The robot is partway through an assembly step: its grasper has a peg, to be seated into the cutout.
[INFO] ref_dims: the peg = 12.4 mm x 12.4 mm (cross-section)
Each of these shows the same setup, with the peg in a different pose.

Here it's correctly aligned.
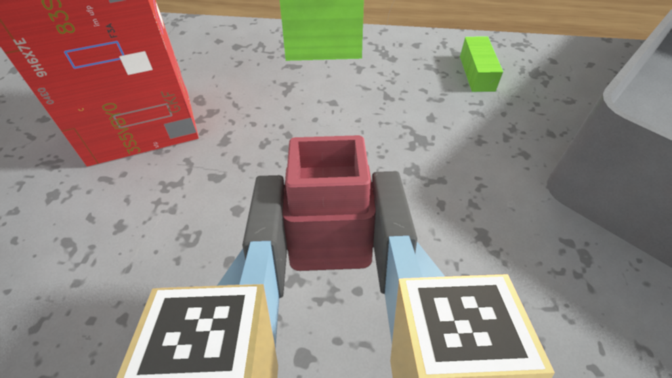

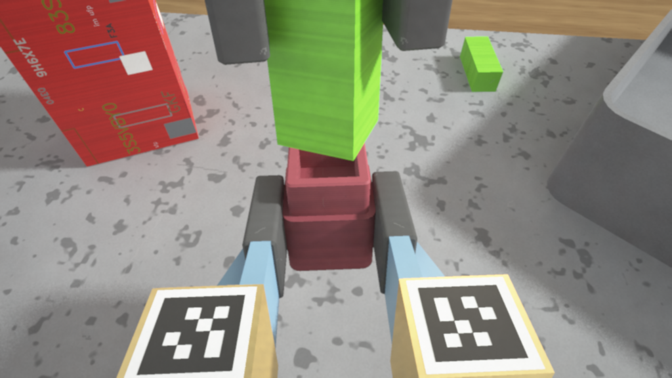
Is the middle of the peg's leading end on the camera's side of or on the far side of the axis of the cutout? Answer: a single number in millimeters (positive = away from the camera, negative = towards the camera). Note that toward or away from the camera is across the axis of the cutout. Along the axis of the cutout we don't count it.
-14.4
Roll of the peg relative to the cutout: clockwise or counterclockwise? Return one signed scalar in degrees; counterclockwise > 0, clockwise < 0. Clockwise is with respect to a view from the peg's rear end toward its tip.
-23.4
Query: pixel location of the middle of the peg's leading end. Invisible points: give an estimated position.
(329, 132)
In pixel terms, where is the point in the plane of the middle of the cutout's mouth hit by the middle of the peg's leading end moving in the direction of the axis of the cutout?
(331, 205)
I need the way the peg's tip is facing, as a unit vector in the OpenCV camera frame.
[0.01, 0.78, 0.63]

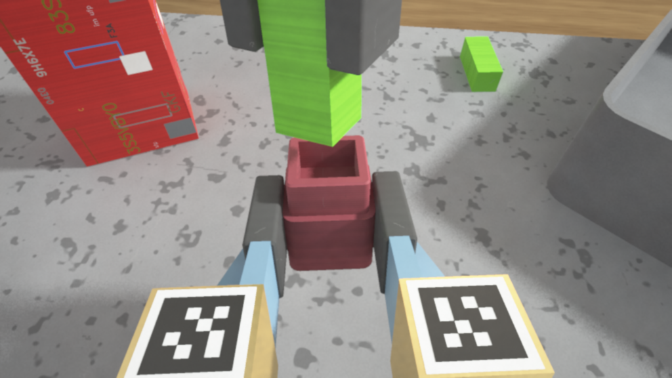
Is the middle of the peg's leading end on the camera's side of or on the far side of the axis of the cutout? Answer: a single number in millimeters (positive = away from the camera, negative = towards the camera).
-0.8
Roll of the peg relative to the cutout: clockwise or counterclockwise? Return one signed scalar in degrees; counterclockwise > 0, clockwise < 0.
-29.7
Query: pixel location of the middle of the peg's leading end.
(319, 125)
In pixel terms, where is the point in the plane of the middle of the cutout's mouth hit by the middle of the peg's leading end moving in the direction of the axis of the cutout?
(321, 160)
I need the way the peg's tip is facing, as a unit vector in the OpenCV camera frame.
[0.03, 0.81, 0.59]

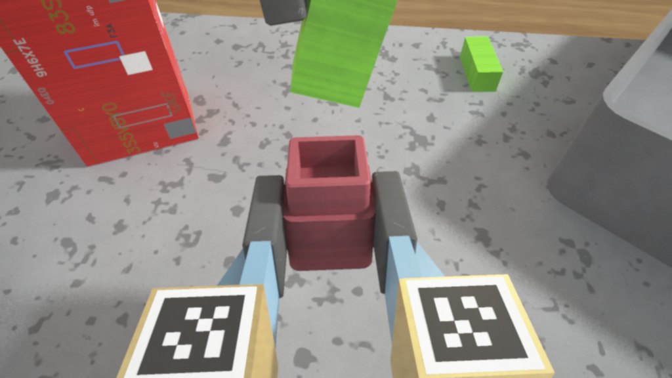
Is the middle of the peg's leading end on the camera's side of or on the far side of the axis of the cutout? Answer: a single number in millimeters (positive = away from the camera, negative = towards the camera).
-0.1
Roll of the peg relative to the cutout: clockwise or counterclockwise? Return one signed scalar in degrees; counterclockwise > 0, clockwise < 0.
0.0
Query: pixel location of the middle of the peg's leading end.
(324, 83)
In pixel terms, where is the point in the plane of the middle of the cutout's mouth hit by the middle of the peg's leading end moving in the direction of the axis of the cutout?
(327, 158)
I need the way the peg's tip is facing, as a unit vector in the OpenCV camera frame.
[-0.27, 0.73, 0.63]

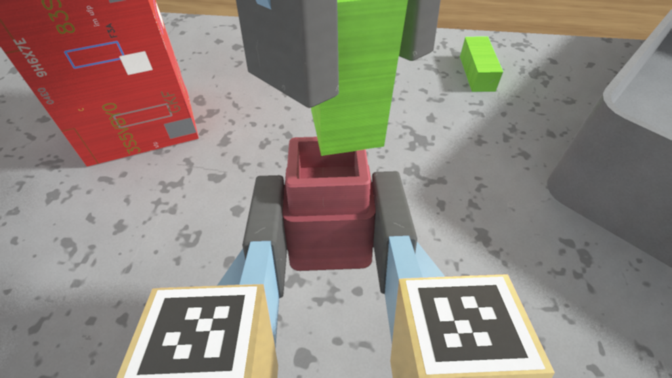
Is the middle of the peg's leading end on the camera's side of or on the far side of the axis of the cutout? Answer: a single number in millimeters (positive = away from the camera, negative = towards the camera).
0.1
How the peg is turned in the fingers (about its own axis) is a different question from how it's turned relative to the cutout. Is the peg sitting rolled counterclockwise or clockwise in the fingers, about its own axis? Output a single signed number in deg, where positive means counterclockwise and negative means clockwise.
-29.9
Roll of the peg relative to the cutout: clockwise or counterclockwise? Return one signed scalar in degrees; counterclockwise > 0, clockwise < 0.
9.0
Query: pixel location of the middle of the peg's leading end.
(346, 128)
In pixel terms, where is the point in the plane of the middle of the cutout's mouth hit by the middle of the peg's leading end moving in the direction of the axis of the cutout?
(346, 157)
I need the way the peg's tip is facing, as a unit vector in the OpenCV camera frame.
[-0.02, 0.59, 0.80]

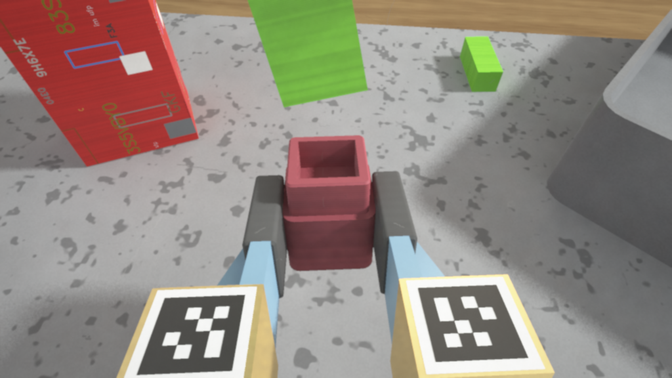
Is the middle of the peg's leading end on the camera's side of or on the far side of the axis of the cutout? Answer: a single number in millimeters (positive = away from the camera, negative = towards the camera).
-10.9
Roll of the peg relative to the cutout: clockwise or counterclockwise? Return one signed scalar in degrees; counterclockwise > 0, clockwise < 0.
0.0
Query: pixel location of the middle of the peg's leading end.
(324, 78)
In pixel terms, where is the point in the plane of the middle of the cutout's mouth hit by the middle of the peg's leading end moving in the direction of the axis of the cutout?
(328, 193)
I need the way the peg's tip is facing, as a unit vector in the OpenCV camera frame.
[0.20, 0.73, 0.65]

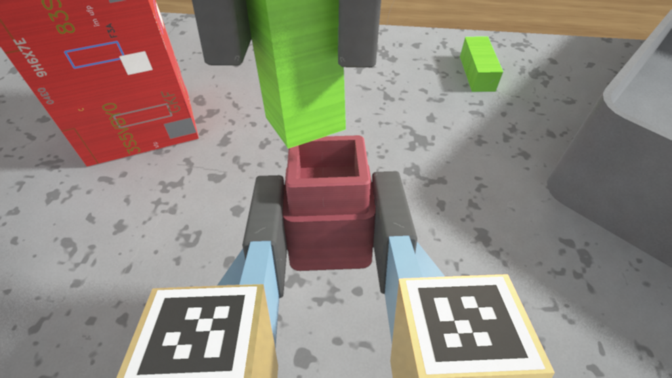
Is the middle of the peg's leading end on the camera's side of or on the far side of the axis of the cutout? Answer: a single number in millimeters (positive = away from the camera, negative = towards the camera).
1.9
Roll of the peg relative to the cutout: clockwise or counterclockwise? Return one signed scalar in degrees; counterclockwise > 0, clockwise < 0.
24.7
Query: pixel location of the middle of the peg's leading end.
(304, 123)
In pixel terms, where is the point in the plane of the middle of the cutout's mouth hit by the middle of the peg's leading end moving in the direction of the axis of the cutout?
(307, 153)
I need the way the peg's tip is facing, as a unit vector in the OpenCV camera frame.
[0.04, 0.75, 0.66]

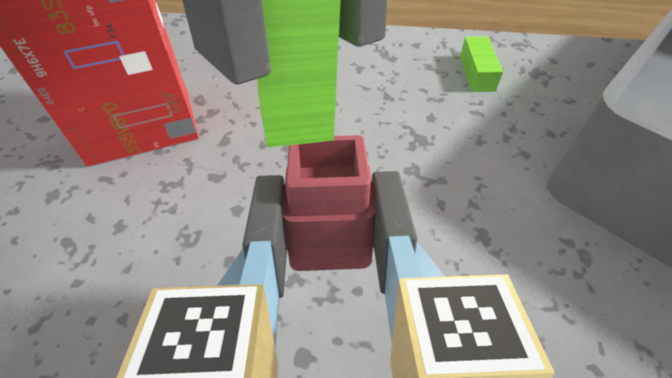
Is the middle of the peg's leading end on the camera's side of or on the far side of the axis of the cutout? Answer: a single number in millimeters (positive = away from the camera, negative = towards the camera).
-1.6
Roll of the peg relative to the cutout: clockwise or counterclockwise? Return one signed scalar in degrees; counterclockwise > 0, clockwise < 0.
10.9
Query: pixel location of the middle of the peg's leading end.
(295, 123)
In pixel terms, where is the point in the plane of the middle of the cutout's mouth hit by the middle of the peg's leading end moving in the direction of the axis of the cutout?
(299, 164)
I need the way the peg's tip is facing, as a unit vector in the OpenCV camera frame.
[-0.04, 0.71, 0.70]
